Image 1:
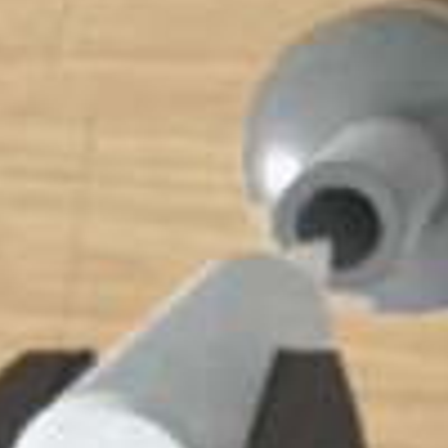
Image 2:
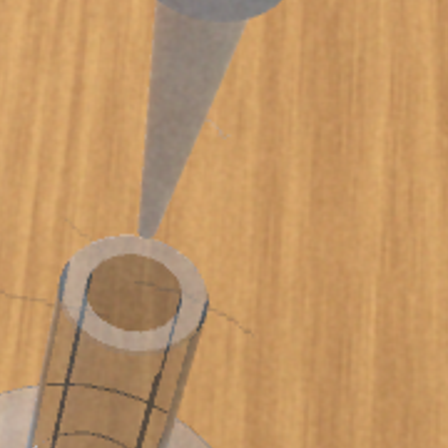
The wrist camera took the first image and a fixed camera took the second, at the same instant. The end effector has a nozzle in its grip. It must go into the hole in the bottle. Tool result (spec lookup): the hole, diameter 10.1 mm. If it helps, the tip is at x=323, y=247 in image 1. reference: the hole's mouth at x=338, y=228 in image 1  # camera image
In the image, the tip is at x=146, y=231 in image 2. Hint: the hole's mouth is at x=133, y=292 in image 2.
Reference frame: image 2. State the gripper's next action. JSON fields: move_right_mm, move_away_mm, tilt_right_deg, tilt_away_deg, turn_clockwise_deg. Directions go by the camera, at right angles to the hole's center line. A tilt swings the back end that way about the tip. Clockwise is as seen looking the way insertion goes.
{"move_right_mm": 0.2, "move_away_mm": 0.0, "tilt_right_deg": 0, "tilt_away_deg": 0, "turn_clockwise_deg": 0}
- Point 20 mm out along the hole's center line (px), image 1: x=307, y=262
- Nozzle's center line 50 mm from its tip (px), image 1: x=227, y=358
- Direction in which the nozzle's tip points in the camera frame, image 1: [-0.01, -0.22, 0.97]
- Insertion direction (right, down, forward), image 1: [0.00, -0.22, 0.97]
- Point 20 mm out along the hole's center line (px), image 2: x=164, y=168
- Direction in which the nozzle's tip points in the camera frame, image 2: [-0.02, 0.51, 0.86]
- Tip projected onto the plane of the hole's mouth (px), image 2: x=131, y=292
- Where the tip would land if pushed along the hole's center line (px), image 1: x=338, y=230
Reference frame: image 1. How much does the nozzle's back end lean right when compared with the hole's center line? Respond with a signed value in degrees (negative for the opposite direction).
0
